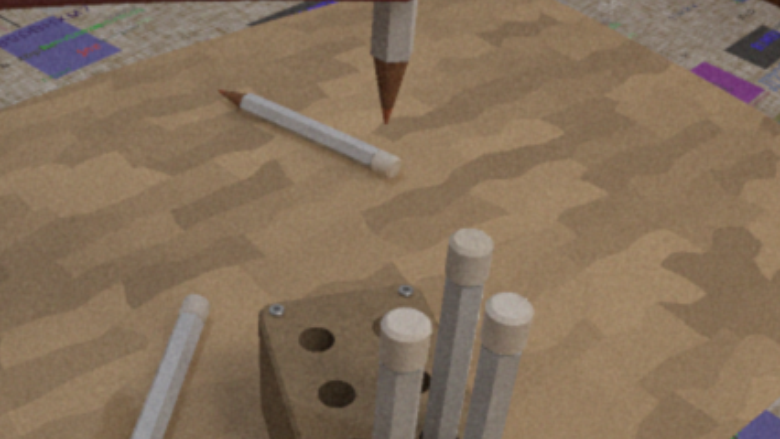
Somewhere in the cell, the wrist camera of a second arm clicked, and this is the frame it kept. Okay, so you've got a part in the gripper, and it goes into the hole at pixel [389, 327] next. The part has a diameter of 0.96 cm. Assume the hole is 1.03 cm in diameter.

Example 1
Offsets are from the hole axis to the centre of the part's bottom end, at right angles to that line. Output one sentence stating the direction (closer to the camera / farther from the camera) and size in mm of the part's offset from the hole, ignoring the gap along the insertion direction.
The part is 14.1 mm closer to the camera.
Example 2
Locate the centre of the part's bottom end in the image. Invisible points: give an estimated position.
(385, 123)
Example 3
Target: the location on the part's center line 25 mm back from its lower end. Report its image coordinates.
(393, 23)
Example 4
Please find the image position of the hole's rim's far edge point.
(390, 315)
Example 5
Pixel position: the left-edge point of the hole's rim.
(371, 326)
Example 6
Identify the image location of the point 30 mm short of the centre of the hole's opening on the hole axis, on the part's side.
(397, 244)
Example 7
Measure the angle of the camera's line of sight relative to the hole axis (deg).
47°
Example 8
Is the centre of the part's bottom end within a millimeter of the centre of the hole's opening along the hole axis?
No
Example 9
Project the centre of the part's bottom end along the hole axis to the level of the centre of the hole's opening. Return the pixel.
(367, 360)
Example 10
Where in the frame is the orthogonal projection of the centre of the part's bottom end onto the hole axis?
(412, 95)
